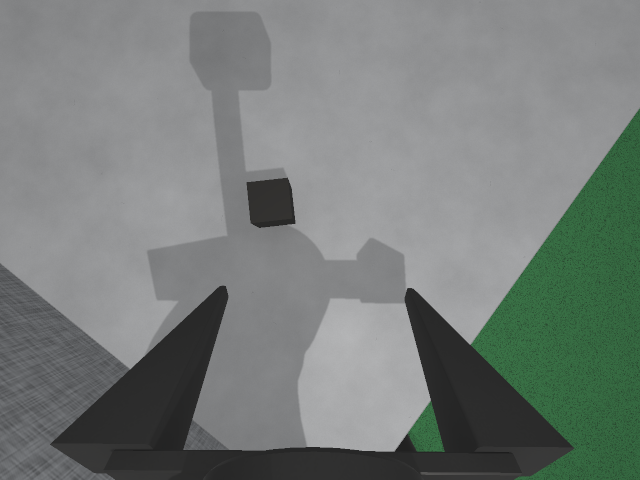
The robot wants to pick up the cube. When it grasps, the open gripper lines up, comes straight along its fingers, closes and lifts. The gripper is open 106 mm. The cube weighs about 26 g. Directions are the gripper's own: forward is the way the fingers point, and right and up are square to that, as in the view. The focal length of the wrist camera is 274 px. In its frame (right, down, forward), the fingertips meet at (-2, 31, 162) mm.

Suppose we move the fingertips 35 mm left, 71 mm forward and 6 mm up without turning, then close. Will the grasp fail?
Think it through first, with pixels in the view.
Open fingertips: (205, 217) and (340, 219)
Their height above the table: 15 mm
Way in: clear.
The fingers overlap it by 15 mm from their tips.
Width at the pads: 30 mm
Once gripped, the pads press on it head-on.
Weight: about 26 g
Center of mass: (272, 204)
The pads can hold that.
Answer: No.

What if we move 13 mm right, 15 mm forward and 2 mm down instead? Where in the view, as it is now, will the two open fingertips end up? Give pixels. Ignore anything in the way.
(254, 275) and (419, 277)

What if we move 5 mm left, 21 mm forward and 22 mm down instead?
(233, 290) and (384, 292)

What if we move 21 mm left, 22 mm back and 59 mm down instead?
(202, 378) and (363, 379)

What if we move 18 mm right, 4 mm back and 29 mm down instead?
(261, 327) and (425, 329)

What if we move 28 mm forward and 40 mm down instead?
(246, 301) and (385, 302)

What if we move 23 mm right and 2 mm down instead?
(266, 293) and (443, 296)

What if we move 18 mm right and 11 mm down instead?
(259, 303) and (431, 306)

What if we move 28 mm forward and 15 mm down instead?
(241, 276) and (391, 278)
